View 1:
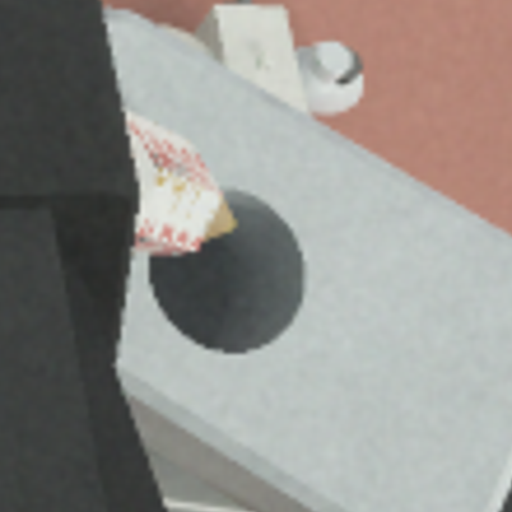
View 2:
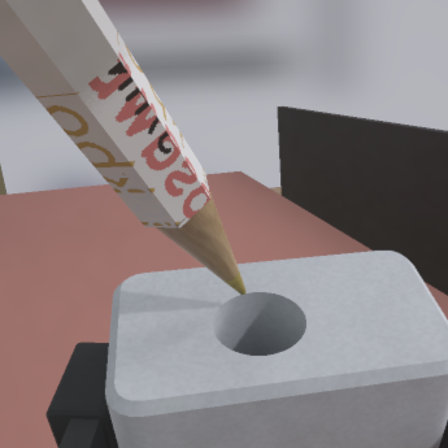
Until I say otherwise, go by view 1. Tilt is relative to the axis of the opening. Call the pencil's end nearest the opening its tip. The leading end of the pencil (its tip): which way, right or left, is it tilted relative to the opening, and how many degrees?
Right, 26°
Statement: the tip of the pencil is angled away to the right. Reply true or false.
true
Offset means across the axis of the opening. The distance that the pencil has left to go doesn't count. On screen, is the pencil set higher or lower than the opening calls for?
higher
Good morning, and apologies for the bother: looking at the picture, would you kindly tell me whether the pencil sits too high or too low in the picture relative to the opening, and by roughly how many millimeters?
Too high, by 3.2 mm
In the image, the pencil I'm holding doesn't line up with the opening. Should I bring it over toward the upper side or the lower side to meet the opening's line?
lower
